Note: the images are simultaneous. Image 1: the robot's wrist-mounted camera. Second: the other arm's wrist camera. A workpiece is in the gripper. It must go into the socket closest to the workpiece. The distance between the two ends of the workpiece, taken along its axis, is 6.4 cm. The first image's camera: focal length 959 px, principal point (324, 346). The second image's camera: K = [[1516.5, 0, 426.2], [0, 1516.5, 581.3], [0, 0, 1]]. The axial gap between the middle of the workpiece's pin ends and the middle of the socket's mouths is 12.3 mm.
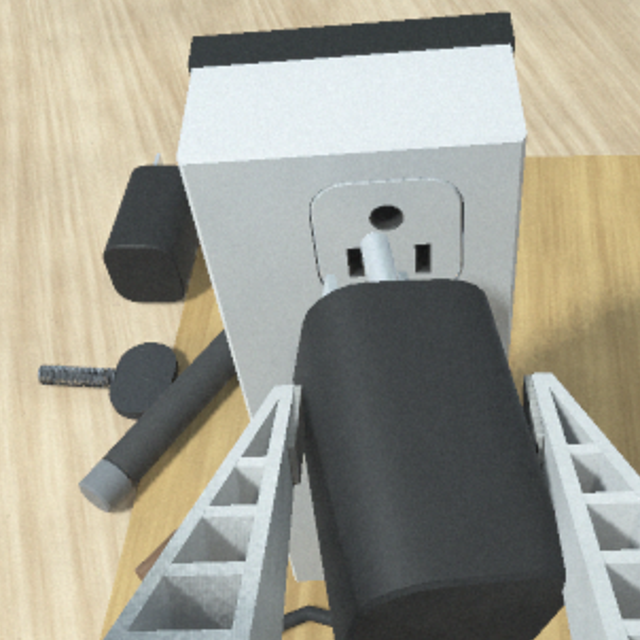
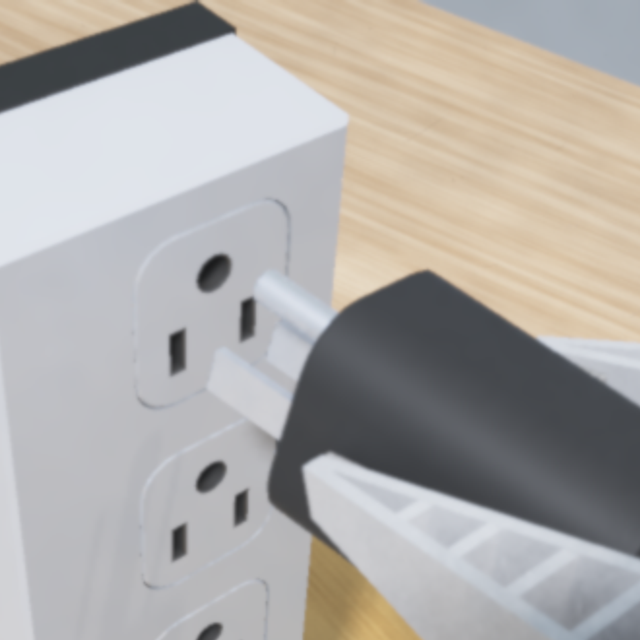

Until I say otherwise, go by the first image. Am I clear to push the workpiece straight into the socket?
No. Tilt the workpiece's tail end 10 degrees left and 4 degrees closer to the camera, pivoting on its leading end. Roll it 13 degrees counterclockwise, as seen from its tail end. Shift the workpiece 4 mm right and 7 mm farther from the camera. Then push it straight in.
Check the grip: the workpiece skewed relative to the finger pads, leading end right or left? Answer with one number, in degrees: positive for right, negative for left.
-9
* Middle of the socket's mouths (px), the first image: (388, 241)
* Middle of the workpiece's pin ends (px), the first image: (368, 263)
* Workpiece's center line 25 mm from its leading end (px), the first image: (396, 386)
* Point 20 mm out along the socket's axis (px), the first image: (390, 324)
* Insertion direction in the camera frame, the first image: [0.02, -0.78, 0.63]
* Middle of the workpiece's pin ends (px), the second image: (252, 320)
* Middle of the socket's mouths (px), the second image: (213, 307)
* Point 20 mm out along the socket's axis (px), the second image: (306, 383)
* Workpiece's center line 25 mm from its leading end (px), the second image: (398, 421)
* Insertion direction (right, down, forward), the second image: [-0.69, -0.59, 0.42]
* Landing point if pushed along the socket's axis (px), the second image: (195, 273)
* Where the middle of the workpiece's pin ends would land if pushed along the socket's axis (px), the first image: (367, 213)
